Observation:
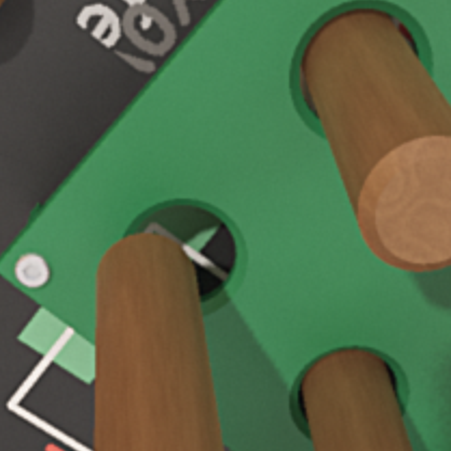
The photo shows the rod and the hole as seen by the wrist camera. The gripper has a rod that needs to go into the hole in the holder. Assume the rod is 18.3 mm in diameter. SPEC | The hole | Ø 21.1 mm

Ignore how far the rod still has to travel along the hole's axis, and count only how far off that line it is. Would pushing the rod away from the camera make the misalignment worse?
No
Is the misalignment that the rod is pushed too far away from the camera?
No
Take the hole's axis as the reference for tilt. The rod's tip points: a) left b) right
a
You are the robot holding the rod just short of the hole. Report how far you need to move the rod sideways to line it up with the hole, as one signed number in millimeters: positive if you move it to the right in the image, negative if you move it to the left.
+7.0 mm
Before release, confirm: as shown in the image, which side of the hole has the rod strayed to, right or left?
Left
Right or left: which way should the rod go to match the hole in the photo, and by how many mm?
Right, 7.0 mm
